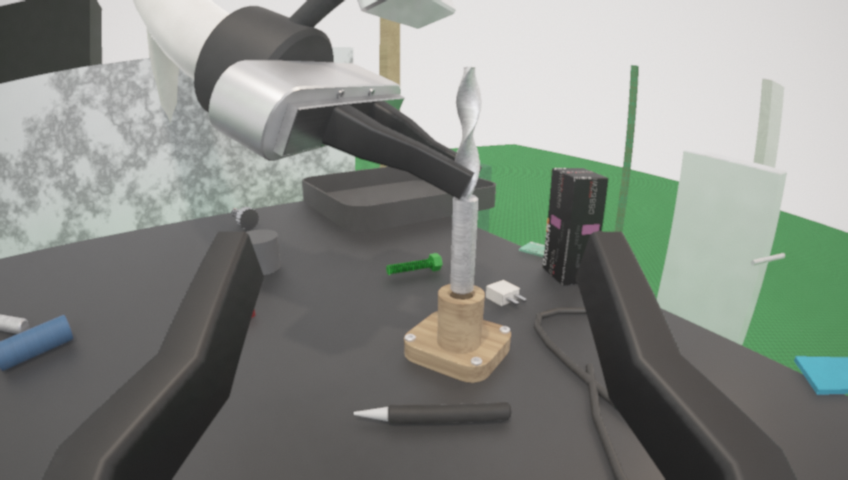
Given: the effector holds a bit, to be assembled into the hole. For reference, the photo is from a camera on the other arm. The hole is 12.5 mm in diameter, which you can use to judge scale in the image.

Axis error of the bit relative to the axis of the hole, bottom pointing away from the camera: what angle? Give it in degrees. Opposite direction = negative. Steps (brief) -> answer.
If it were straight, the bit would be seen about 64° from end-on
It's seen about 64° from end-on
Its rear end leans 64 - 64 = 0°
So: 0
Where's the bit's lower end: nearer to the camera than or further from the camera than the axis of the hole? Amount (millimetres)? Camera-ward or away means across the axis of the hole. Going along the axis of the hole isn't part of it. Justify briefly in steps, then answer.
Bottom at (461, 290), hole at (461, 293)
Gap along the axis ≈ 1.8 mm
Pushed straight in, it lands at (461, 293)
Its miss has a component of 0.0 px further from the camera
Scale that way ≈ 0.85 px/mm
Offset = 0.0 / 0.85 = 0.0 mm
So: 0.0 mm
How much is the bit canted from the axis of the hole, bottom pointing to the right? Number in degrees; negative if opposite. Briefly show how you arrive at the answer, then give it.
Bottom at (461, 290)
50 mm back along its center line: (465, 197)
If it were straight, that would be at (465, 197)
The difference has a component of 0.0 px to the left
At about 2.05 px/mm, that's 0.0 / 2.05 = 0.0 mm
Its rear end leans asin(0.0 / 50) = 0° that way
So: 0
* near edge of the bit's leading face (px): (461, 294)
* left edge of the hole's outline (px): (449, 292)
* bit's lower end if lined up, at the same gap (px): (461, 290)
